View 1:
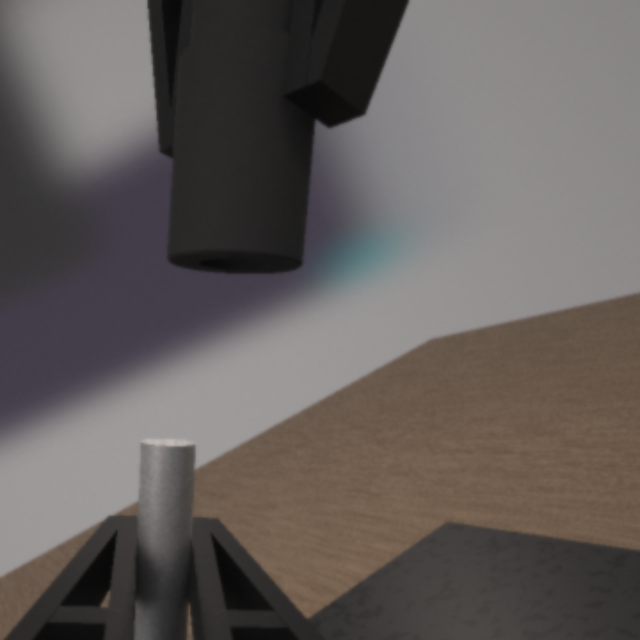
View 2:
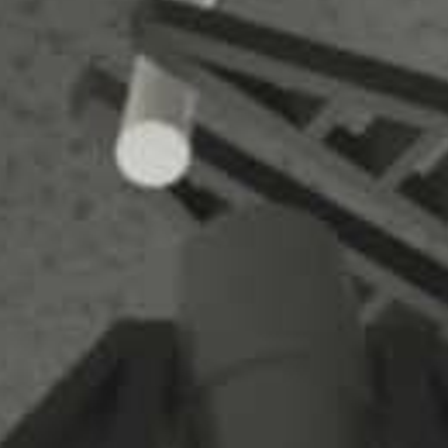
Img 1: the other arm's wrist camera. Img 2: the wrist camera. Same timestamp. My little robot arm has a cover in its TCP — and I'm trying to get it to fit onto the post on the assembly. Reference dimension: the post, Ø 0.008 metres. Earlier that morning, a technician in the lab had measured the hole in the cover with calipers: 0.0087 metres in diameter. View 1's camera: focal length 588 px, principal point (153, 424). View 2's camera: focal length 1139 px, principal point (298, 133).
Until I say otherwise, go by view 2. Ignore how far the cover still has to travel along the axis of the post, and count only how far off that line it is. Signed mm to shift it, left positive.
12.3 mm
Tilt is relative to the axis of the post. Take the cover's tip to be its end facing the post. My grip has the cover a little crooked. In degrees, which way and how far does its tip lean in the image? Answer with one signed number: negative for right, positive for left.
2°
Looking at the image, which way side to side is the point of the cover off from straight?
Left
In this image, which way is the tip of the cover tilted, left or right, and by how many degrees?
Left, 2 degrees
